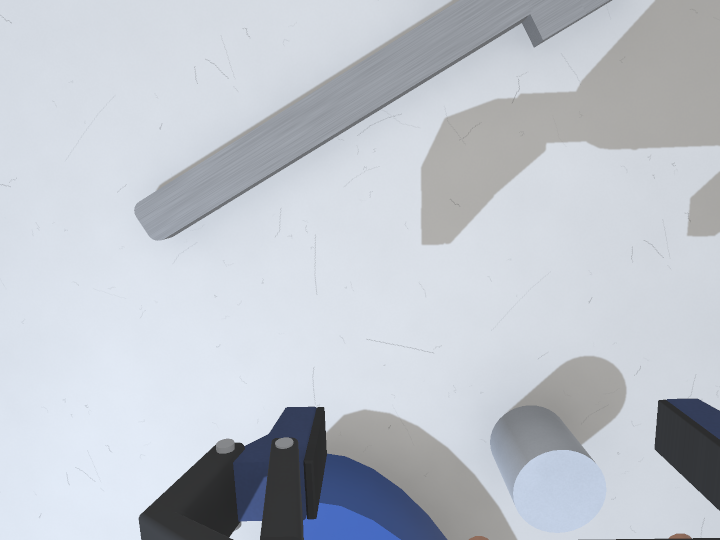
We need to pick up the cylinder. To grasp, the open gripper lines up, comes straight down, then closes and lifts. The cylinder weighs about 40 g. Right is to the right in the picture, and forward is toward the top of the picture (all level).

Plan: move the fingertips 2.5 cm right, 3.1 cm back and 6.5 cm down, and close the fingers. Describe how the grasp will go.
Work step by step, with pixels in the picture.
Open fingertips: [395, 421] and [620, 416]
Their height above the table: 1.7 cm
Way in: clear.
The fingers overlap it by 2.2 cm from their tips.
They meet a corner or a slope.
That's too steep for friction to hold.
Answer: It slips out as the fingers close.

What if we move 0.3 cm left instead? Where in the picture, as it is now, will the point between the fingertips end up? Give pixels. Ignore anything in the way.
[480, 427]

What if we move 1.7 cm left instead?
[433, 427]
